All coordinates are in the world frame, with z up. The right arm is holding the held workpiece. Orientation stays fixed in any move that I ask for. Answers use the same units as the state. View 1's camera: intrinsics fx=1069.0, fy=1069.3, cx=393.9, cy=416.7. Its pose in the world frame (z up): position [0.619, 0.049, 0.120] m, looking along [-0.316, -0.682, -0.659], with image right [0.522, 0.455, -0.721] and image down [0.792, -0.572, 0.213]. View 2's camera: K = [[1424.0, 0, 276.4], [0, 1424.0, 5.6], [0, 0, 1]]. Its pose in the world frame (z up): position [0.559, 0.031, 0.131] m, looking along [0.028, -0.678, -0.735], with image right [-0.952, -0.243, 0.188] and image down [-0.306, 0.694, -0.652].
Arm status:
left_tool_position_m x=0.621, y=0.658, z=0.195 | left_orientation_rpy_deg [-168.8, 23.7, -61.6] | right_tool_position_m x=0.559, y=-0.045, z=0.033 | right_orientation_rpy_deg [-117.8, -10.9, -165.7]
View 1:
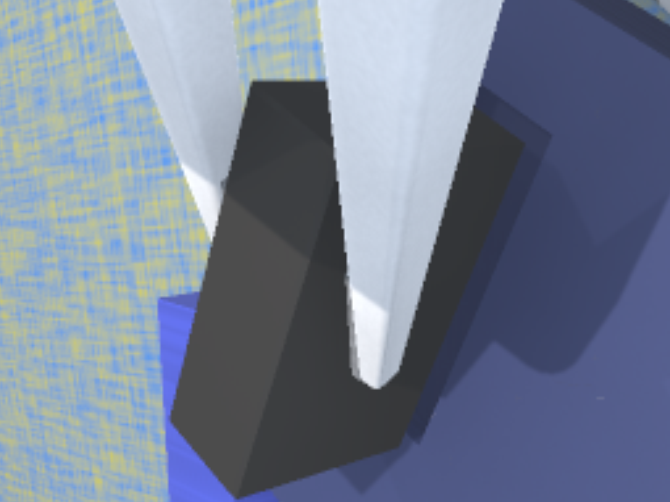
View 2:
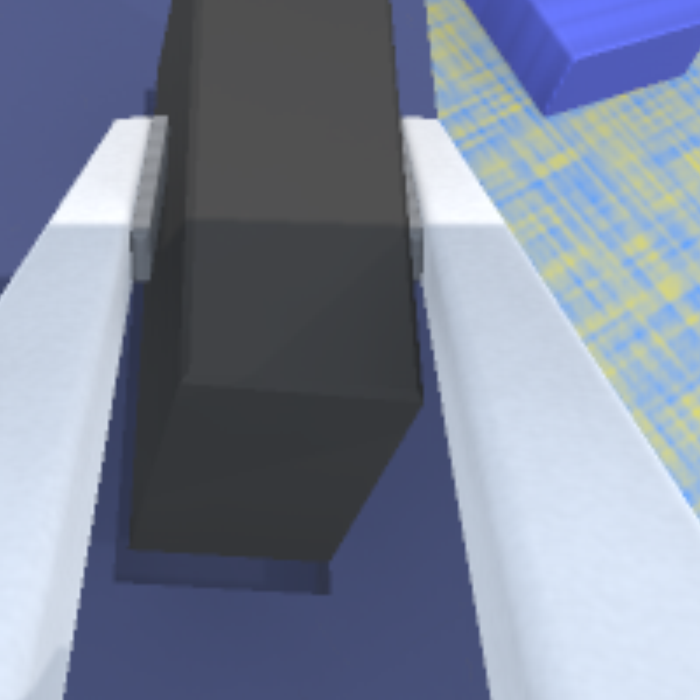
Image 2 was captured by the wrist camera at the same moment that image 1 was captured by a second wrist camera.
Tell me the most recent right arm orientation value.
[-117.8, -10.9, -165.7]

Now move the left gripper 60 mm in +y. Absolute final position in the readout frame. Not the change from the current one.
x=0.621, y=0.718, z=0.195
